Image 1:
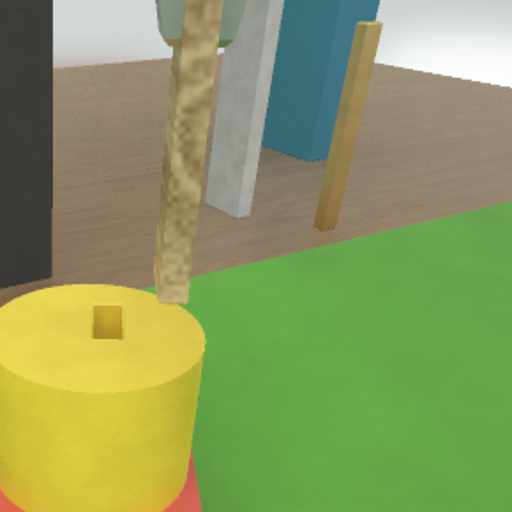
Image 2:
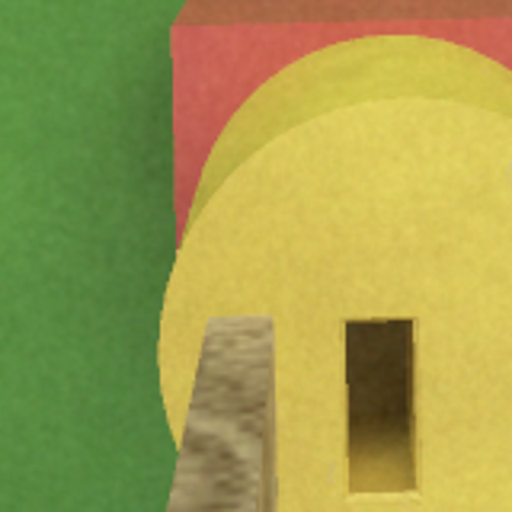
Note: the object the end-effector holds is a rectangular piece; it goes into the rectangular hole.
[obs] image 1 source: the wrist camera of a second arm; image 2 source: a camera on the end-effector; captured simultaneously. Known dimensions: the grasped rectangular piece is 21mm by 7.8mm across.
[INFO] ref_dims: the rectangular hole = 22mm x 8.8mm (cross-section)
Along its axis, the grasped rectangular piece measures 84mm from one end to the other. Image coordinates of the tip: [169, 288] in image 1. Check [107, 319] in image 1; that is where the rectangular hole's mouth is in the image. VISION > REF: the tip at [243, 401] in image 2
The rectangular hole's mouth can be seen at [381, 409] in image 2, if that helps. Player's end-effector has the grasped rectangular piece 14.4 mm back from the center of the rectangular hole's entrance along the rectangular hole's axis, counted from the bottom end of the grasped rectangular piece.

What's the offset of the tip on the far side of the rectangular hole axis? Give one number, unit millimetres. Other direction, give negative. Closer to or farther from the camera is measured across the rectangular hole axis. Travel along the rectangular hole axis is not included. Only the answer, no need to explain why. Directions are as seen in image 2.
-6.4
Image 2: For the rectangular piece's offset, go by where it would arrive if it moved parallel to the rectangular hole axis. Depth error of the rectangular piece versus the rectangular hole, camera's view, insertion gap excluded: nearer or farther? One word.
nearer
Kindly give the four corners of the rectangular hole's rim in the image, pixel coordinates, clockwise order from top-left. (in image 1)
[93, 303], [121, 303], [122, 338], [92, 337]
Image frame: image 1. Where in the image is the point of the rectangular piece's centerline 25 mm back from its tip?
[178, 202]
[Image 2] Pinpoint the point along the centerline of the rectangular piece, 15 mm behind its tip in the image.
[236, 455]
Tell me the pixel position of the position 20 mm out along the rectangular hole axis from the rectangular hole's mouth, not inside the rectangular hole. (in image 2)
[386, 477]
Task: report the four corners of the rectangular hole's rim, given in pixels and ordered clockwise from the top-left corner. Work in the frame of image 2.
[345, 323], [413, 321], [417, 494], [348, 496]
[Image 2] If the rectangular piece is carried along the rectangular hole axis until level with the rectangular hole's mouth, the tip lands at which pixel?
[249, 357]
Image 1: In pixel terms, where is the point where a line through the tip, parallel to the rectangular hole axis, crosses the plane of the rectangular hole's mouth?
[164, 333]
